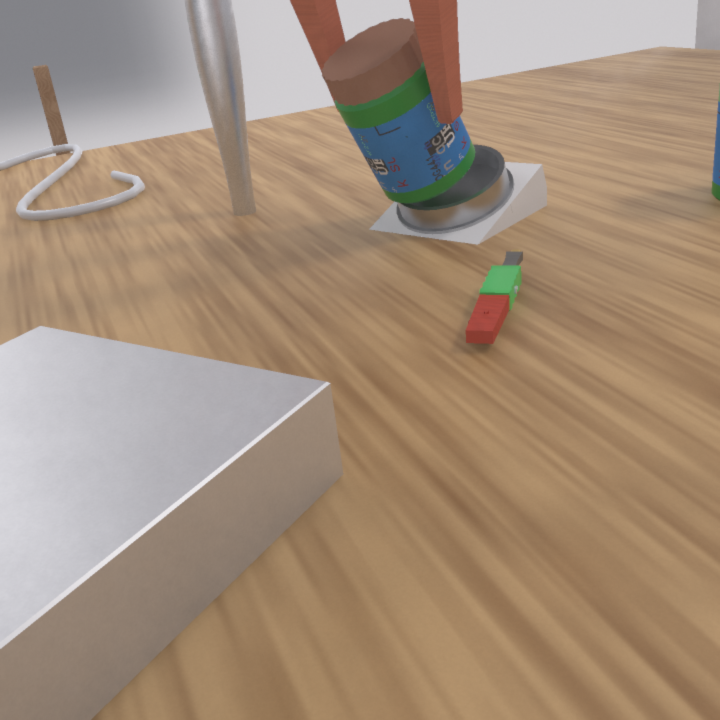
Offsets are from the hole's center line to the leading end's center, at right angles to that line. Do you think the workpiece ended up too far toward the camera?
No
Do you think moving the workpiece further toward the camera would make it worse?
No
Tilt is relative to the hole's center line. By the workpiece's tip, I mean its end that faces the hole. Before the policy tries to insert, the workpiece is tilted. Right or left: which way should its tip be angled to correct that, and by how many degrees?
Left, 8 degrees
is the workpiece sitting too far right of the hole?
no
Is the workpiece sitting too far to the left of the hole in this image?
Yes
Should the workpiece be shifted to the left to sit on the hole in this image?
No
